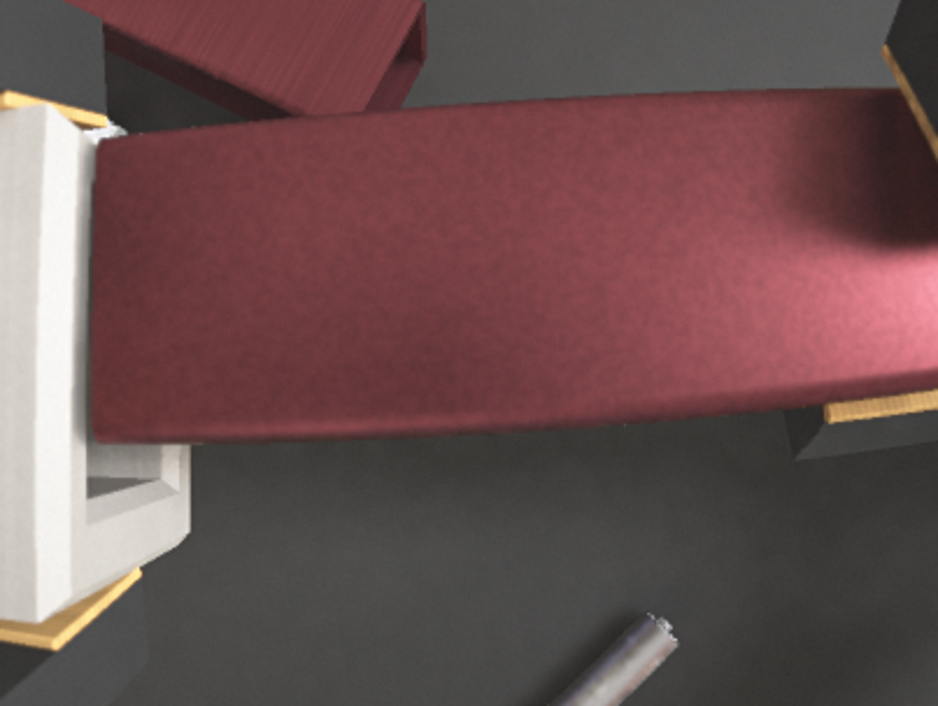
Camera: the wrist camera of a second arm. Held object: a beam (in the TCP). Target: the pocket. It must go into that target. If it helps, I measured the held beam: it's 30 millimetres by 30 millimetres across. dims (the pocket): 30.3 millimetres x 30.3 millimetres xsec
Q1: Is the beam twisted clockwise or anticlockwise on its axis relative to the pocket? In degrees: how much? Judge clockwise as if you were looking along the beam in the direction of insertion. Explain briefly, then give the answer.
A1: Across its tip, its midline runs from (144, 444) to (144, 176)
Matched to the pocket, that would run from (146, 444) to (143, 175)
So it's rolled about 2° clockwise
=> 2° clockwise
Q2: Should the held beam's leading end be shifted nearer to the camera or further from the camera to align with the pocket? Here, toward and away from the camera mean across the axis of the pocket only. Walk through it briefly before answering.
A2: Tip at (144, 307), pocket at (141, 359)
Gap along the axis ≈ 2.2 mm
Pushed straight in, it lands at (125, 307)
Its miss has a component of 15.0 px nearer to the camera
Scale that way ≈ 2.79 px/mm
Offset = 15.0 / 2.79 = 5.4 mm
=> Further
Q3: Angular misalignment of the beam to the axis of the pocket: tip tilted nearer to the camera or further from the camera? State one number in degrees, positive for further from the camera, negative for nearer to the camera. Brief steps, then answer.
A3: If it were straight, the beam would be seen about 72° from end-on
It's seen about 72° from end-on
Its rear end leans 72 - 72 = 0°
=> 0
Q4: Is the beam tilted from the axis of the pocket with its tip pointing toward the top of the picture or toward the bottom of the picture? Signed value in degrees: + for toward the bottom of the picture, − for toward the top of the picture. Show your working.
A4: Tip at (144, 307)
50 mm back along its center line: (610, 279)
If it were straight, that would be at (609, 293)
The difference has a component of 14.1 px toward the top of the picture
At about 9.66 px/mm, that's 14.1 / 9.66 = 1.5 mm
Its rear end leans asin(1.5 / 50) = 2° that way, so its tip points toward the bottom of the picture
=> 2
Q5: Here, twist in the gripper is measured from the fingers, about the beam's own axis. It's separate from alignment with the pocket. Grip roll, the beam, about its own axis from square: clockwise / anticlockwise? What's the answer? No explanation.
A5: Anticlockwise
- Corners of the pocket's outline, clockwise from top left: (97, 202), (177, 253), (175, 479), (93, 504)
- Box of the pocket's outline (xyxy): [93, 202, 177, 504]
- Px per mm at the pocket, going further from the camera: 2.7
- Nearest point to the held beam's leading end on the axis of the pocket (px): (159, 359)
